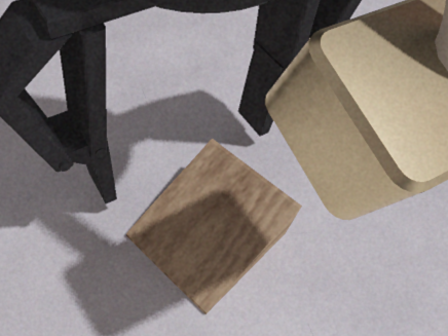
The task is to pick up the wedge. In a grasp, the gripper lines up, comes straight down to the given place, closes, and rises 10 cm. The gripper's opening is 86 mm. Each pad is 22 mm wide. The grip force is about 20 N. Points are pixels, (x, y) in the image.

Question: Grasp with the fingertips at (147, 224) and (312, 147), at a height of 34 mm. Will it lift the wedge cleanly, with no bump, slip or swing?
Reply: No.
